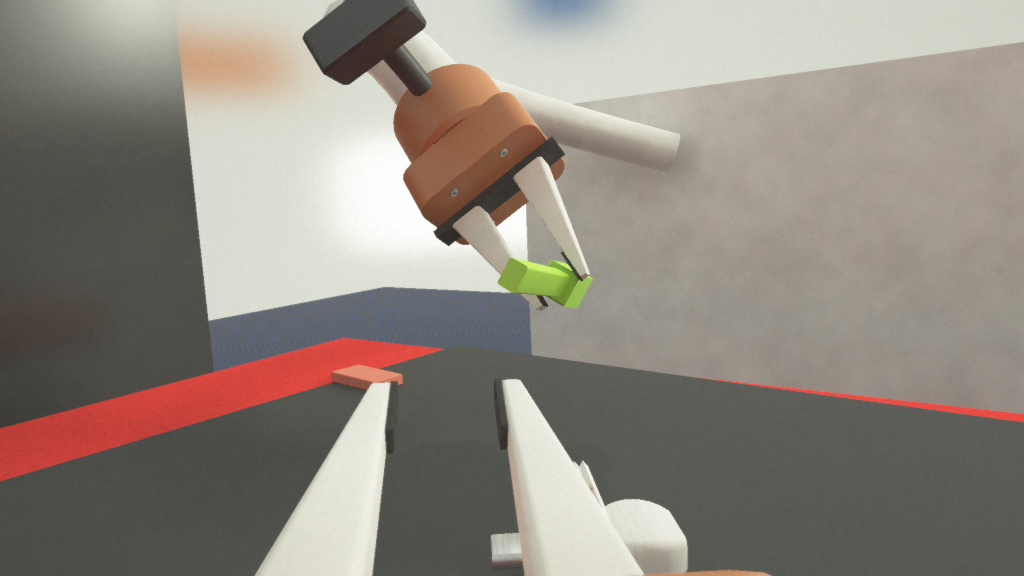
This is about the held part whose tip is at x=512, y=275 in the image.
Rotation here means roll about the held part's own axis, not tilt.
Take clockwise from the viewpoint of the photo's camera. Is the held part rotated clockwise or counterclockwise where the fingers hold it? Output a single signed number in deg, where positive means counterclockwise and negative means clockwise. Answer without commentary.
24
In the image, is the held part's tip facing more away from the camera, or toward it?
Toward
